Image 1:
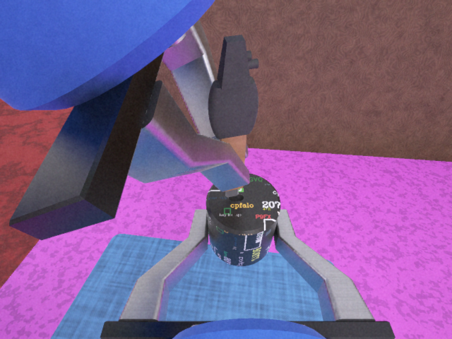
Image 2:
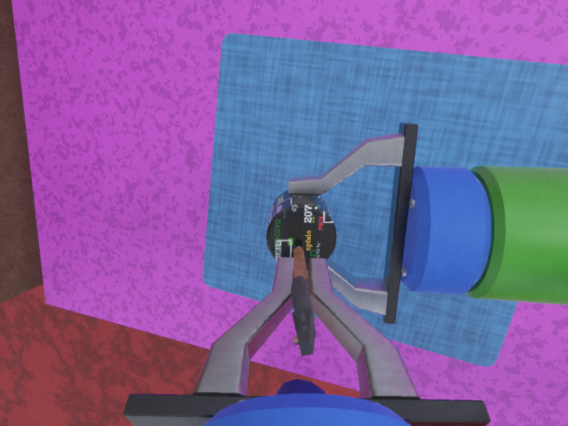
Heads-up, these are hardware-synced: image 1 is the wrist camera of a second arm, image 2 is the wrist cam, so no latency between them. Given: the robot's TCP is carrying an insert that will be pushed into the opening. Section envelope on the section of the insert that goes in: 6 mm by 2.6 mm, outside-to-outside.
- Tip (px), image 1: [231, 194]
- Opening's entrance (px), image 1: [235, 197]
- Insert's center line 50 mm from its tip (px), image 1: [233, 97]
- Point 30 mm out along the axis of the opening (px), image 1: [238, 150]
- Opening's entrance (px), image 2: [299, 245]
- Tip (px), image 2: [299, 251]
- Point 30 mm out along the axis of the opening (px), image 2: [301, 275]
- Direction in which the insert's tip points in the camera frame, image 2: [0.02, -0.30, 0.95]
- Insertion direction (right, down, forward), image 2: [0.01, -0.29, 0.96]
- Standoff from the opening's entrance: 2.8 mm
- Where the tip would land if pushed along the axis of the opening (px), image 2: [299, 249]
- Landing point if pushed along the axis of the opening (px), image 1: [231, 197]
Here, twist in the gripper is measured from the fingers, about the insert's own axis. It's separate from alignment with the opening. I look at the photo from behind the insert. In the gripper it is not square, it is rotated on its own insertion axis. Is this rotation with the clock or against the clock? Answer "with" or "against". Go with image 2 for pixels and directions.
against
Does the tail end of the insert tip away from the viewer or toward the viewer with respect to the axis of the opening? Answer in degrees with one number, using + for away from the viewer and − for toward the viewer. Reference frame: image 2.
0
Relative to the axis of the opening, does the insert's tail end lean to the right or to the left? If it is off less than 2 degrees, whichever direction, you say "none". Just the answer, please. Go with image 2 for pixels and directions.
none
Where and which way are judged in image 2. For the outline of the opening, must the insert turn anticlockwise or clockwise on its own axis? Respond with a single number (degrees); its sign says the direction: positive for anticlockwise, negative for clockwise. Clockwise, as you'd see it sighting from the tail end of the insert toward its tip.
-14
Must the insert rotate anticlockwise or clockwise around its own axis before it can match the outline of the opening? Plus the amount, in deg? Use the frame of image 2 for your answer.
Clockwise, 14 degrees
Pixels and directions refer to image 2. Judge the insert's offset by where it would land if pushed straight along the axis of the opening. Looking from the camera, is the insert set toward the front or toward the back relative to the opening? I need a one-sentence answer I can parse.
It is set toward the back.
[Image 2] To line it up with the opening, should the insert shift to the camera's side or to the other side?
the camera's side
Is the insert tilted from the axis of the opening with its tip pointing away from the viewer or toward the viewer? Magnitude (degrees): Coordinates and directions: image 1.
0 degrees
